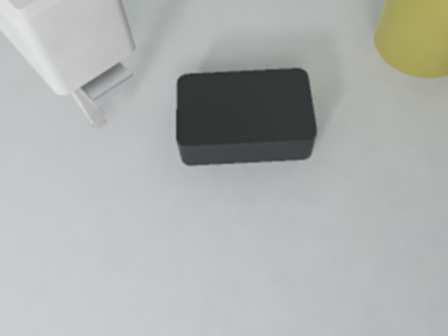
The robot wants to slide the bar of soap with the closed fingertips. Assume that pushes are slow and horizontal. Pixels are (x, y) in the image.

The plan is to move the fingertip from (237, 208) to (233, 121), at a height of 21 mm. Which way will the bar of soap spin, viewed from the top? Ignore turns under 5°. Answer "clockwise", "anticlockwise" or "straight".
clockwise
